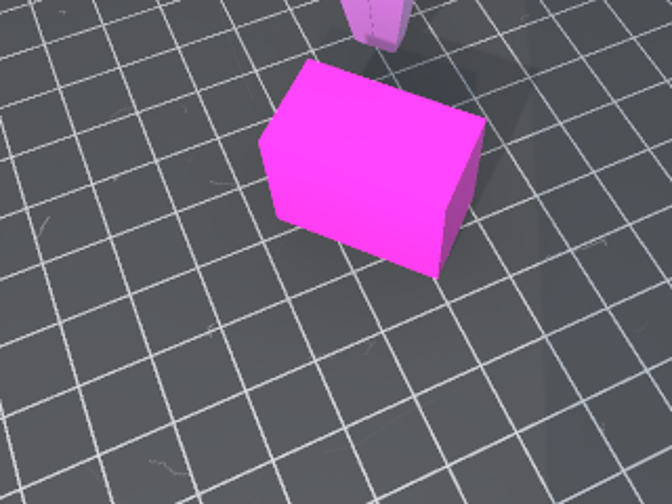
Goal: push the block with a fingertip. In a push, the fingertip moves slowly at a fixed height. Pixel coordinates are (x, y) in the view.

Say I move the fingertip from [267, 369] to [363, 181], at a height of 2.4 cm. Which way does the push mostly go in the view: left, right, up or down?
up

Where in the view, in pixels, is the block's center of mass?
[374, 172]

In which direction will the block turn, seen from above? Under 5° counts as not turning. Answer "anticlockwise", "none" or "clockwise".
none
